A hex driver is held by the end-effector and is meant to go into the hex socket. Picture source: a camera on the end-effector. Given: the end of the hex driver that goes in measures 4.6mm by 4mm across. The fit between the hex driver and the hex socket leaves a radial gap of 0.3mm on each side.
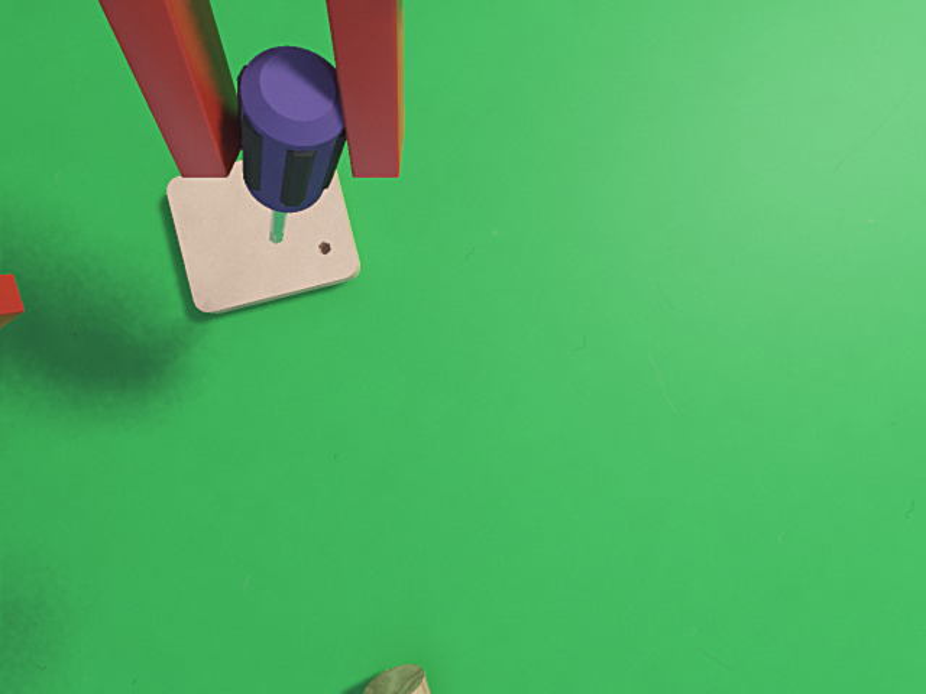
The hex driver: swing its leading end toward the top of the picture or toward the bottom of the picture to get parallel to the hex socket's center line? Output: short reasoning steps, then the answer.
Leading end at [275, 237]
50 mm back along its center line: [285, 173]
If it were straight, that would be at [205, 196]
The difference has a component of 27.5 px toward the top of the picture
At about 4.4 px/mm, that's 27.5 / 4.4 = 6.2 mm
Its back end leans asin(6.2 / 50) = 7° that way, so its leading end points toward the bottom of the picture
Answer: Up
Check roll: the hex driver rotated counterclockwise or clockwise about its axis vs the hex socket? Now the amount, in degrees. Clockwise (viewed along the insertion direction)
Unclear from this view: probably between 20 degrees clockwise and 10 degrees counterclockwise. A closer look or another angle would help.
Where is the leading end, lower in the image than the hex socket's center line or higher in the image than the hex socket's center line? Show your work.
Leading end at [275, 237], hex socket at [324, 248]
Gap along the axis ≈ 49.3 mm
Pushed straight in, it lands at [314, 260]
Its miss has a component of 11.7 px toward the bottom of the picture
Scale that way ≈ 2.51 px/mm
Offset = 11.7 / 2.51 = 4.7 mm
Answer: Lower
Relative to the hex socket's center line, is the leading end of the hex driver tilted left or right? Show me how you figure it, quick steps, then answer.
Leading end at [275, 237]
50 mm back along its center line: [285, 173]
If it were straight, that would be at [205, 196]
The difference has a component of 74.2 px right
At about 4.41 px/mm, that's 74.2 / 4.41 = 16.8 mm
Its back end leans asin(16.8 / 50) = 20° that way, so its leading end points left
Answer: Left
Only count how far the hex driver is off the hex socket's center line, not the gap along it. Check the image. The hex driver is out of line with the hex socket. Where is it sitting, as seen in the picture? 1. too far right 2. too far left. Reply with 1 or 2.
2
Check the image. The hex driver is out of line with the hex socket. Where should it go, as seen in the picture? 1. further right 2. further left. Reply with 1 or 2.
1
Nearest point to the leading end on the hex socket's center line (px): [287, 222]
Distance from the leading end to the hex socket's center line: 6.0 mm
